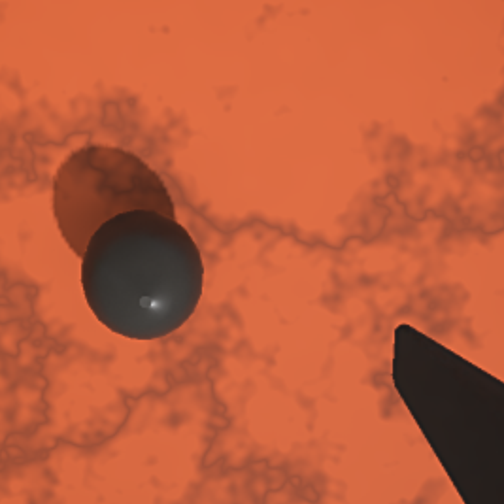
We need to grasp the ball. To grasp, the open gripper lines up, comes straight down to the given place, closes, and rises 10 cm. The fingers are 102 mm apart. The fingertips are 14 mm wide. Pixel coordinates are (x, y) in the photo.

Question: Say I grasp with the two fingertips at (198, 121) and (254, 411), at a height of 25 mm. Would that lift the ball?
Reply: No
